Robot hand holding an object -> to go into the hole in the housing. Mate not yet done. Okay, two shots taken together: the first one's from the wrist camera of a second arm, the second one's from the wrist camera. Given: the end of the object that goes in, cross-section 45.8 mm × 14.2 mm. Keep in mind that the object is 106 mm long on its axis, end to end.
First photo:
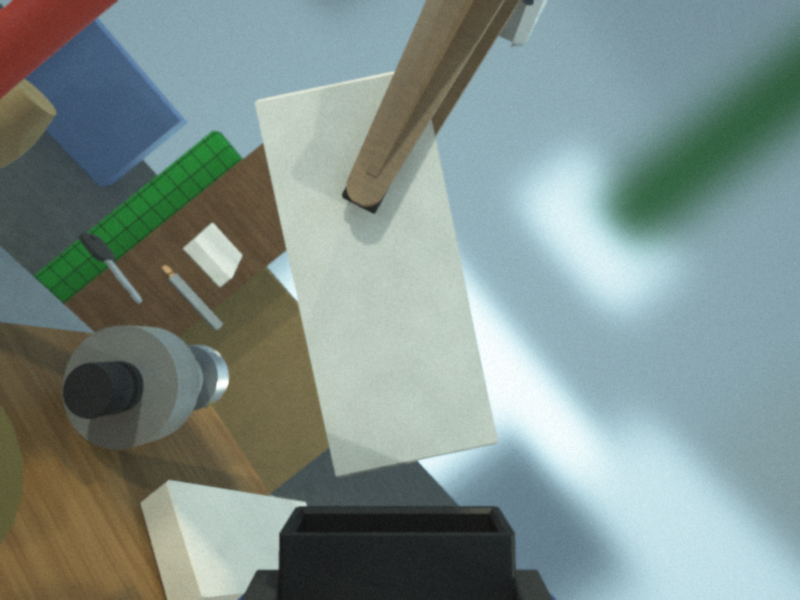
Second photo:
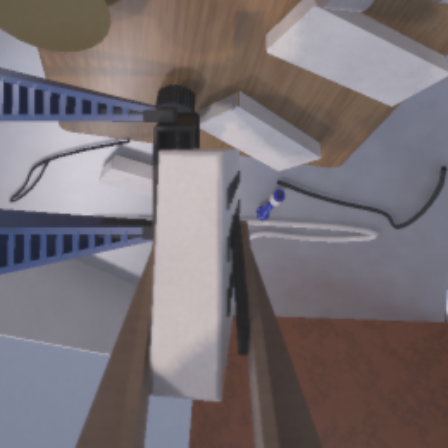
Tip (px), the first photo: (416, 453)
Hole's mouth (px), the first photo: (397, 519)
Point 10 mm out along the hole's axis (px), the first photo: (397, 476)
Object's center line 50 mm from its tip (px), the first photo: (380, 284)
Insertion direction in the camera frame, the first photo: [0.00, 1.00, -0.09]
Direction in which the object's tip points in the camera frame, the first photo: [0.21, 0.98, 0.03]
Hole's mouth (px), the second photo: (174, 181)
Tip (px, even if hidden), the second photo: (224, 200)
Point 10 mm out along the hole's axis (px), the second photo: (172, 187)
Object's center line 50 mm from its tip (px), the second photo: (213, 219)
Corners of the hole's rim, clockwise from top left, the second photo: (158, 132), (189, 132), (189, 230), (158, 230)
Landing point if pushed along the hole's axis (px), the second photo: (223, 192)
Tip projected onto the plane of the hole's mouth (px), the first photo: (416, 491)
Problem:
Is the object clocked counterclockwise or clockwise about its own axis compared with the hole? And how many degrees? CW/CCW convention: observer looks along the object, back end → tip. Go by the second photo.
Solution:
0 degrees
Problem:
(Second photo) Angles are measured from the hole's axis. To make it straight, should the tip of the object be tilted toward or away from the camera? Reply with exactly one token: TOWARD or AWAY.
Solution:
TOWARD
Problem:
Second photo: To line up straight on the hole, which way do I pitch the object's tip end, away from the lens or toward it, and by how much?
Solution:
Toward the lens, 12°
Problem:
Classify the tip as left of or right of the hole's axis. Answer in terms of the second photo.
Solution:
Right
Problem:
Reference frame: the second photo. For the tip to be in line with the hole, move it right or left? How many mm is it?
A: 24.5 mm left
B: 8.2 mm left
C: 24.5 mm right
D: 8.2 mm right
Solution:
A
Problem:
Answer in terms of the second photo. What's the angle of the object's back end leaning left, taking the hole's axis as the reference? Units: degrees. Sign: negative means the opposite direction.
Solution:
+7
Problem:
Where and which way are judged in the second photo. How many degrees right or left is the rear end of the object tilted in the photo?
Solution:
7° left.
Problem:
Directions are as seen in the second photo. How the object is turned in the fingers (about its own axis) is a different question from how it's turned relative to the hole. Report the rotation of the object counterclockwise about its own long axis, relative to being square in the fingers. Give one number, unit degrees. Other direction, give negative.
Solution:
-1
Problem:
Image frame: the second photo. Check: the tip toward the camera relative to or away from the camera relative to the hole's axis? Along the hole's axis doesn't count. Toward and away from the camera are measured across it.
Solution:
Away
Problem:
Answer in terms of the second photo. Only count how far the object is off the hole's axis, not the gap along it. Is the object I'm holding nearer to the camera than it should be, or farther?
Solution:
It's farther than it should be.
